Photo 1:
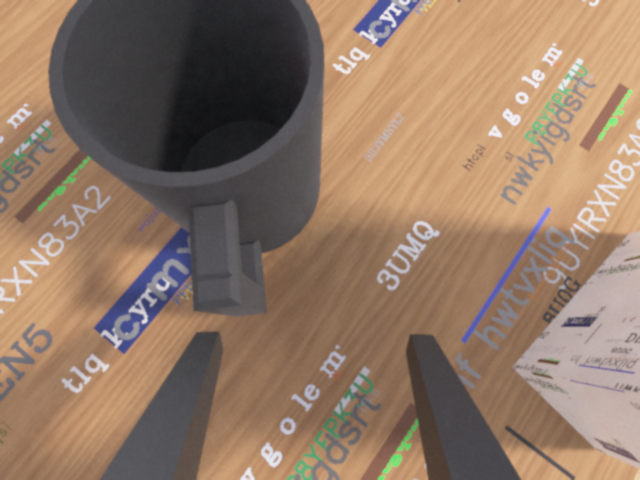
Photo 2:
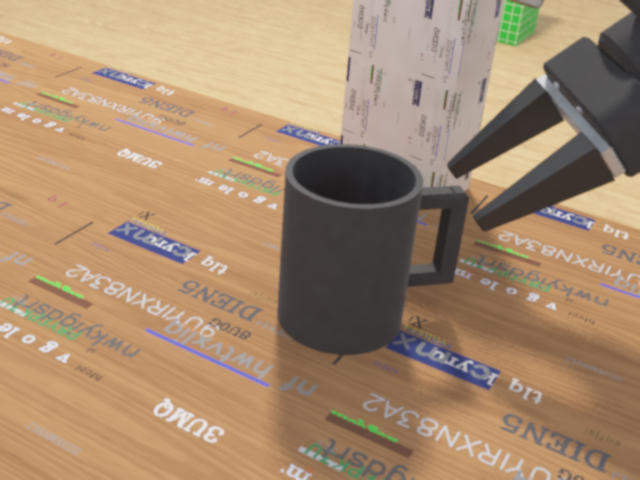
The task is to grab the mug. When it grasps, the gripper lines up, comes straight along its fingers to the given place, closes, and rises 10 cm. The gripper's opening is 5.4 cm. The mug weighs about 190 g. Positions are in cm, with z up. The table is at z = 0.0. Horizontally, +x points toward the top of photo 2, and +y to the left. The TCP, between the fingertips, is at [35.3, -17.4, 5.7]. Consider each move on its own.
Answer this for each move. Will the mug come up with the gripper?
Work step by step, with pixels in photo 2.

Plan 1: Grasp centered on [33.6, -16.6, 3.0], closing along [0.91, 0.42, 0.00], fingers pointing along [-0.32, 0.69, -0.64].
Open fingertips: [421, 228] and [473, 278]
Their height above the table: 3.0 cm
Way in: clear.
The fingers overlap it by 0.2 cm from their tips.
They only catch its edge, so the first finger pushes it aside.
Answer: No.

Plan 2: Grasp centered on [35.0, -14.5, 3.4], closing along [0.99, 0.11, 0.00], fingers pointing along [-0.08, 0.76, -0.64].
Open fingertips: [399, 209] and [418, 258]
Their height above the table: 3.4 cm
Way in: a finger hits the mug at [463, 227].
Answer: No.

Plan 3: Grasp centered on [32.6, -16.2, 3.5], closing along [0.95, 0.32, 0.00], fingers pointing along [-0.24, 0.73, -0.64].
Open fingertips: [423, 229] and [466, 282]
Their height above the table: 3.5 cm
Way in: clear.
The fingers overlap it by 1.2 cm from their tips.
Width at the pads: 1.2 cm
Once gripped, the pads press on it head-on.
Weight: about 190 g
Center of mass: [357, 256]
The pads can hold that.
Answer: Yes.

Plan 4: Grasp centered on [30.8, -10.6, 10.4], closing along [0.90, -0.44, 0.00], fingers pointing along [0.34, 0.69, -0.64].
Open fingertips: [329, 169] and [374, 128]
Their height above the table: 10.4 cm
Way in: clear.
Between the pads: nothing. They close 1.7 cm to the side of it.
Answer: No.

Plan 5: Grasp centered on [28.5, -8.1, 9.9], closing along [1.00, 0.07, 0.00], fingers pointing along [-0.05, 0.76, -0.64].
Open fingertips: [297, 149] and [303, 204]
Their height above the table: 9.9 cm
Way in: clear.
Between the pads: nothing. They close 1.1 cm to the side of it.
Answer: No.

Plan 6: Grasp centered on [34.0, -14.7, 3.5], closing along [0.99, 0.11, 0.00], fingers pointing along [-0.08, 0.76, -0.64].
Open fingertips: [403, 215] and [422, 266]
Their height above the table: 3.5 cm
Way in: clear.
The fingers overlap it by 2.9 cm from their tips.
Width at the pads: 1.4 cm
Once gripped, the pads press on it head-on.
Weight: about 190 g
Center of mass: [357, 256]
The pads can hold that.
Answer: Yes.

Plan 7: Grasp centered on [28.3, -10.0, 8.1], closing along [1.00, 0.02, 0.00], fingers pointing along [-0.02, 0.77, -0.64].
Open fingertips: [337, 187] and [341, 245]
Their height above the table: 8.1 cm
Way in: clear.
The fingers overlap it by 1.6 cm from their tips.
Width at the pads: 0.5 cm
Once gripped, the pads press on it about 10° from head-on.
Weight: about 190 g
Center of mass: [357, 256]
The pads can hold that.
Answer: Yes.

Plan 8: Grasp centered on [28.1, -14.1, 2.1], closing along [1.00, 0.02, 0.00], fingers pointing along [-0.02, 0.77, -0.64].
Open fingertips: [403, 292] and [415, 357]
Their height above the table: 2.1 cm
Way in: a finger hits the mug at [464, 226].
Answer: No.
